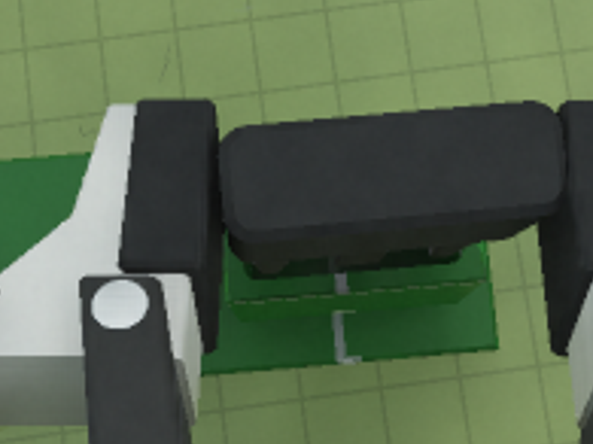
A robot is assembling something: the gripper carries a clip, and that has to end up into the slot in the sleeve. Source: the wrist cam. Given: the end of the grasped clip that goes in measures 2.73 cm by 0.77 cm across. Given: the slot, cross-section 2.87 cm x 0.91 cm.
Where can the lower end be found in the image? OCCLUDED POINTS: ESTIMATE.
[352, 235]
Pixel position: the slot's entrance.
[351, 237]
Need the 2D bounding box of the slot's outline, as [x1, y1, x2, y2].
[239, 194, 464, 281]
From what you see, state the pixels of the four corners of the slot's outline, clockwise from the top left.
[239, 212], [457, 194], [464, 262], [244, 281]
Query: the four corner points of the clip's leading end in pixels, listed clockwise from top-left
[253, 214], [444, 196], [451, 256], [259, 274]
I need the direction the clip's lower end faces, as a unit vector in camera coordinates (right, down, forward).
[-0.05, 0.16, 0.99]
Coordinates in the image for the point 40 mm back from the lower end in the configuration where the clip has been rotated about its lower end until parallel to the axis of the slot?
[367, 172]
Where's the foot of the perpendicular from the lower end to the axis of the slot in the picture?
[352, 233]
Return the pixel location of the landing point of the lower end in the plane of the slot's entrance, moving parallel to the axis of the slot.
[351, 239]
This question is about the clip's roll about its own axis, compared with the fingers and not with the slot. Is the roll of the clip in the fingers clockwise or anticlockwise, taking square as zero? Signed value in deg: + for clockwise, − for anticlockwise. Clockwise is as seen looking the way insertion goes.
-6
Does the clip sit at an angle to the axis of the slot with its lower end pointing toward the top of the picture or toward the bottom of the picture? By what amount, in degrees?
up, 1°
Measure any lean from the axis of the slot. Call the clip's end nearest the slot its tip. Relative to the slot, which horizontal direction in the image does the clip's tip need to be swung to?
Right
